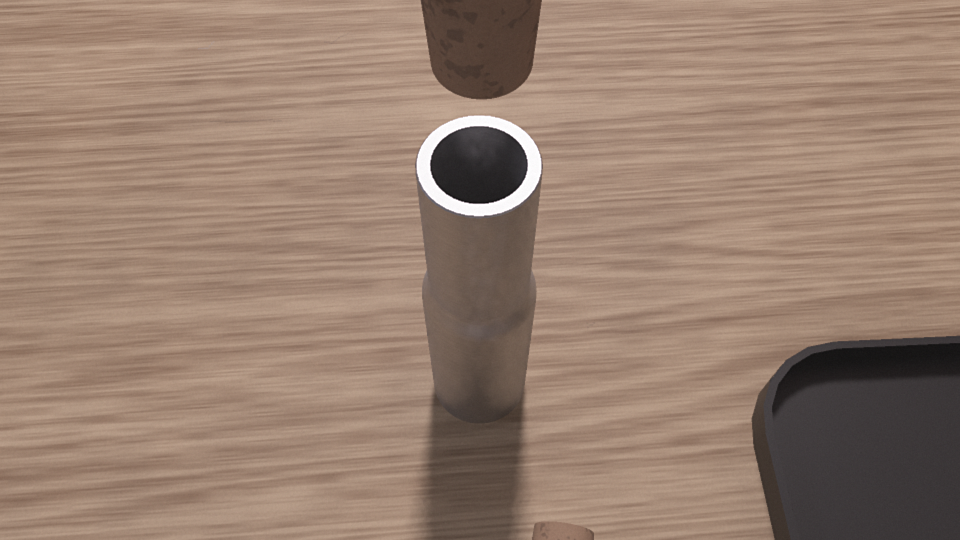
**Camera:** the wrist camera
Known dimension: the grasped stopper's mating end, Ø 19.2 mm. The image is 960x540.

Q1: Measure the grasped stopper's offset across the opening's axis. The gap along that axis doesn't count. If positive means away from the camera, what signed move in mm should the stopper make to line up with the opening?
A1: +2.5 mm
